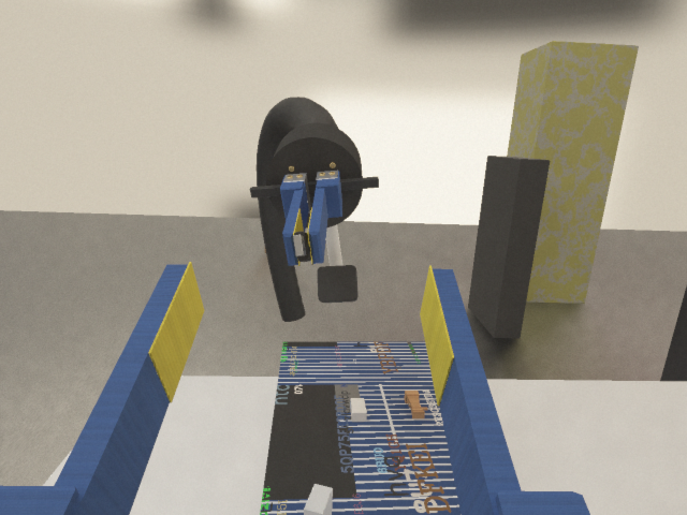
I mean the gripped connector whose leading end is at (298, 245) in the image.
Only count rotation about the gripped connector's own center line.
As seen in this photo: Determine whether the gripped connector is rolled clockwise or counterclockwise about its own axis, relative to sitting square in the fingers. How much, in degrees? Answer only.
counterclockwise, 5 degrees
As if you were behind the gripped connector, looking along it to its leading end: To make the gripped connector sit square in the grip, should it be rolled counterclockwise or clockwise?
counterclockwise
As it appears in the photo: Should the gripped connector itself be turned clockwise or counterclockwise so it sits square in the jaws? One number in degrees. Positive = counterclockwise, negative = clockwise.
-5
